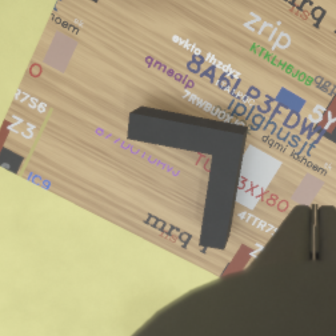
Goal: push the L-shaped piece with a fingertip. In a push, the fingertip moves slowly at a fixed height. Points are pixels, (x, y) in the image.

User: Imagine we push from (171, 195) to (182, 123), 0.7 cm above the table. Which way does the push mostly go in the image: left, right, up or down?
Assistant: up

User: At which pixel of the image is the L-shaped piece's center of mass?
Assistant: (205, 164)

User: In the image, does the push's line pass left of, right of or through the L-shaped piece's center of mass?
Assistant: Left of it

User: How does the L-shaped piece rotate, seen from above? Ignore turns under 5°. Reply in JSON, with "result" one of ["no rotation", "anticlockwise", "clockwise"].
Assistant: {"result": "clockwise"}
